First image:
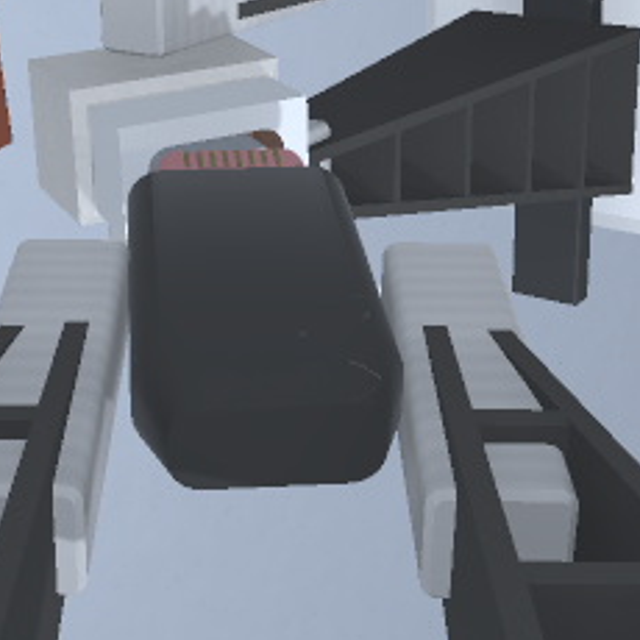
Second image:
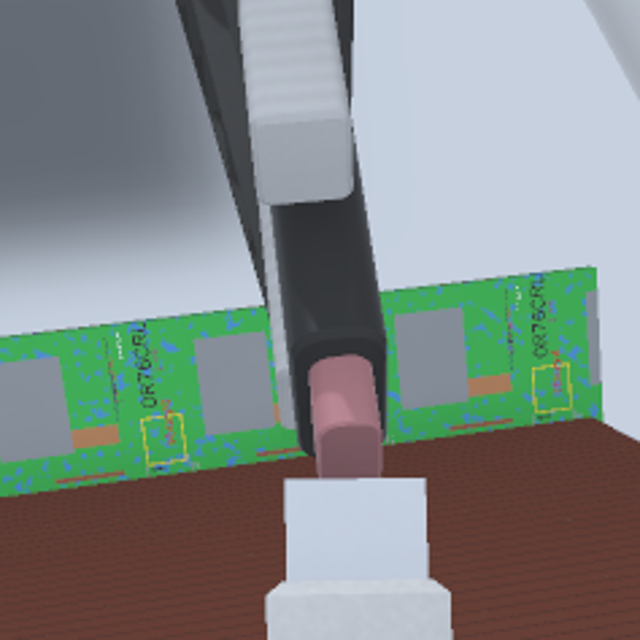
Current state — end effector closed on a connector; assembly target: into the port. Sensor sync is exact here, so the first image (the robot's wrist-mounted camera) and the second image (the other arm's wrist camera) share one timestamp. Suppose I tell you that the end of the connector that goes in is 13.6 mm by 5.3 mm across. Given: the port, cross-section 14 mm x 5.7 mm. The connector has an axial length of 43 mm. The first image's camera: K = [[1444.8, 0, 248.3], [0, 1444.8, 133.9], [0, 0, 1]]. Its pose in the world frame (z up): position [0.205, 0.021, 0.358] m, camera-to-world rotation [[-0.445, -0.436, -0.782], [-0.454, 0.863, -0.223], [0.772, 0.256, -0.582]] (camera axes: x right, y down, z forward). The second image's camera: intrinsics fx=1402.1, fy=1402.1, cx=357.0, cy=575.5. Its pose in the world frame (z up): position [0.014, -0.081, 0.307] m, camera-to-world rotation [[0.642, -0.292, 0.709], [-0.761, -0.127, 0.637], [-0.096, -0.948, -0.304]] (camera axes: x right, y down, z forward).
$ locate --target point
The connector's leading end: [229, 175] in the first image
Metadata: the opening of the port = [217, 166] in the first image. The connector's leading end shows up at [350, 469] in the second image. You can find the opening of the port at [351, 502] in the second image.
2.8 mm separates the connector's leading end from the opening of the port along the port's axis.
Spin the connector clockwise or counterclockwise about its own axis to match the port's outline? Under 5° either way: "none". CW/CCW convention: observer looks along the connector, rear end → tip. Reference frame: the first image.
none
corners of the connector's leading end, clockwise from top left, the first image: [155, 151], [303, 146], [302, 198], [156, 203]
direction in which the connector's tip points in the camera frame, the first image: [-0.08, -0.39, 0.92]
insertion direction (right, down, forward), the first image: [-0.42, -0.27, 0.87]
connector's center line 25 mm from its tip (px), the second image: [319, 242]
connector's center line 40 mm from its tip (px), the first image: [273, 420]

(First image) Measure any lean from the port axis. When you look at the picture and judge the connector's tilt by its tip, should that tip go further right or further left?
The tip should go further left.

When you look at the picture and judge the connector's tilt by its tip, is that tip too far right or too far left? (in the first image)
The tip is too far right.
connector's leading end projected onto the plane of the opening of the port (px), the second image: [351, 502]

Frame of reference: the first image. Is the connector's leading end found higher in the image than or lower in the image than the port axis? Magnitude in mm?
0.0 mm

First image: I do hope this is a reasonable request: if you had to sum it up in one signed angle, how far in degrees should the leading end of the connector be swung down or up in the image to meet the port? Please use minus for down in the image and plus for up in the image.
-5.7°

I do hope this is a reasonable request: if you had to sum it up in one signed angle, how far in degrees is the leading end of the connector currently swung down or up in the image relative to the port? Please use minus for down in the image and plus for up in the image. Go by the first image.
+5.7°

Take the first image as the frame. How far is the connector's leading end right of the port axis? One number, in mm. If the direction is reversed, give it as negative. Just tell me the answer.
0.0
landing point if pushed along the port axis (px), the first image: [217, 166]

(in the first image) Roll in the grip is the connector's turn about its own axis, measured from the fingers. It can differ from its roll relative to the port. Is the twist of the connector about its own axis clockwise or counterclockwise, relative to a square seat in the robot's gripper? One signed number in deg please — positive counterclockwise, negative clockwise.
-0.1
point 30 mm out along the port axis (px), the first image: [377, 278]
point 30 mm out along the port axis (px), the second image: [344, 161]

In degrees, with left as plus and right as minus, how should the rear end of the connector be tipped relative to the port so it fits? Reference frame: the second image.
-5.6°
